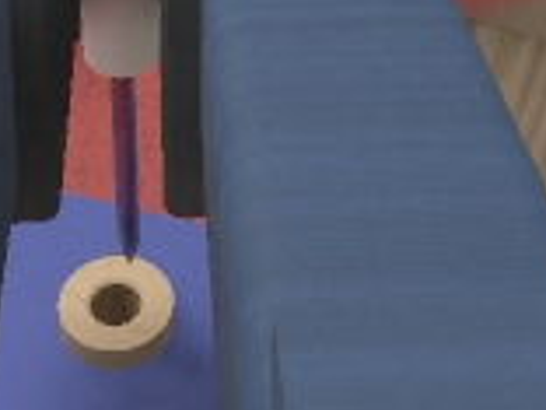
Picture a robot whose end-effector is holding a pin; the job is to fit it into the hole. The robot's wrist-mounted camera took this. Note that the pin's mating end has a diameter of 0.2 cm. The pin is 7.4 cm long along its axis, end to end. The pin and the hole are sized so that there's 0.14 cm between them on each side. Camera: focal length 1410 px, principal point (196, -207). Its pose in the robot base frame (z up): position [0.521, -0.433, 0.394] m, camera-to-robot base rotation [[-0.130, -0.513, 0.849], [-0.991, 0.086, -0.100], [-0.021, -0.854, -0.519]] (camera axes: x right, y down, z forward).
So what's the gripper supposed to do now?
Move the pin 2 mm to the left and 2 mm further from the camera. Then slide it straight in.

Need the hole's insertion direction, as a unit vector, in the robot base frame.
[0.00, 0.00, -1.00]

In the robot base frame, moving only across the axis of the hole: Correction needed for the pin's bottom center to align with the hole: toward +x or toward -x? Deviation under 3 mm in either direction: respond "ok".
ok

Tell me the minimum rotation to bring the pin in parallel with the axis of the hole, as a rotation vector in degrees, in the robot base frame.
[-1, 2, 0]

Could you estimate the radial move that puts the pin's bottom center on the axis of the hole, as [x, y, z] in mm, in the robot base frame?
[2.2, 1.5, 0.0]

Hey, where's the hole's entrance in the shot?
(115, 301)

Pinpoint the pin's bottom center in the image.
(129, 262)

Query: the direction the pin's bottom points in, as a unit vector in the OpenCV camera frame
[0.00, 0.84, 0.55]

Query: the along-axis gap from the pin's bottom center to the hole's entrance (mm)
8

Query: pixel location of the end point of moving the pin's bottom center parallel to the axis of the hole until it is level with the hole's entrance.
(133, 319)

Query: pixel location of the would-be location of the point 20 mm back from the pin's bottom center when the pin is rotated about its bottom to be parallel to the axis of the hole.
(118, 98)
